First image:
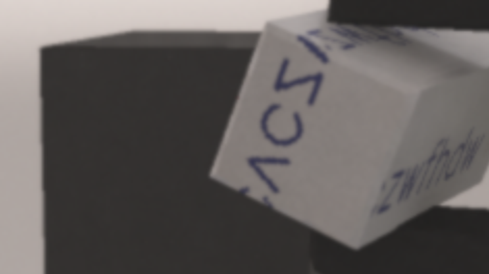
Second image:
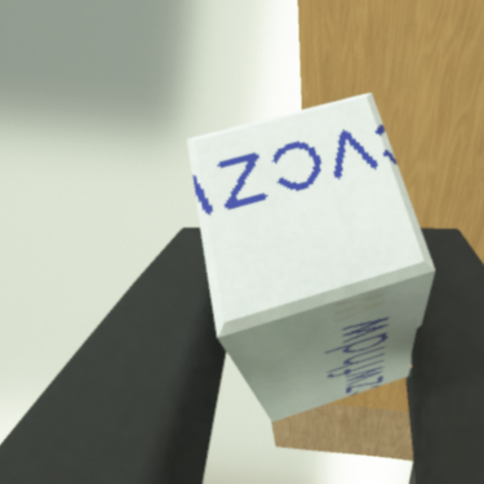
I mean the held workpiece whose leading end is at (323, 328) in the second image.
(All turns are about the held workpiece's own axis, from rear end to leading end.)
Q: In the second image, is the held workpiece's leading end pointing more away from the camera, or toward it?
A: Away
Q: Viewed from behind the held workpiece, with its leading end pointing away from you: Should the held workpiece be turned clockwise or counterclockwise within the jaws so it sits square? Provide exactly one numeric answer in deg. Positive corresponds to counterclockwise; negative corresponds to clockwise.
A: -17
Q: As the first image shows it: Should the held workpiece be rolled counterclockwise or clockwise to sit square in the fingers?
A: Counterclockwise
